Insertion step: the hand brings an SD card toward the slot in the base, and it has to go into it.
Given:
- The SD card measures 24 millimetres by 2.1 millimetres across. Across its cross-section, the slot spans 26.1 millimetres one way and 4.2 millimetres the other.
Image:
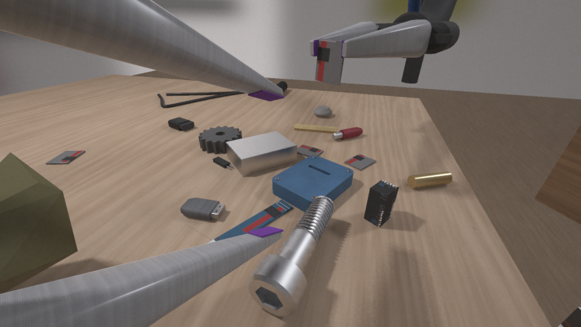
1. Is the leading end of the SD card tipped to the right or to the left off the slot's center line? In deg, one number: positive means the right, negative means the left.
-3
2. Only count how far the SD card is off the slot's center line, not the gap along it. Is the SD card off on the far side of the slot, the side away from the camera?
No
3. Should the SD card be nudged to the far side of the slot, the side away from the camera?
Yes
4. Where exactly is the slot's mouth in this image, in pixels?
(319, 169)
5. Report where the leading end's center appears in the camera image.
(327, 82)
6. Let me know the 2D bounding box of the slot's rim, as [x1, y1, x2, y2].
[307, 164, 331, 175]
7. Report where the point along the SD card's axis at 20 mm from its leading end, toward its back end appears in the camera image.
(330, 56)
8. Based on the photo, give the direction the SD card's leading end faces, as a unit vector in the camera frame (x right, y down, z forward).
[-0.06, 0.86, 0.50]
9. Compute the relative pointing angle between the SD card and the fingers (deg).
87
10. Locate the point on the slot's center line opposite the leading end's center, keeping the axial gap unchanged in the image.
(326, 81)
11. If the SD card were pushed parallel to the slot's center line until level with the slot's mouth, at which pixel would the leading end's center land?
(319, 172)
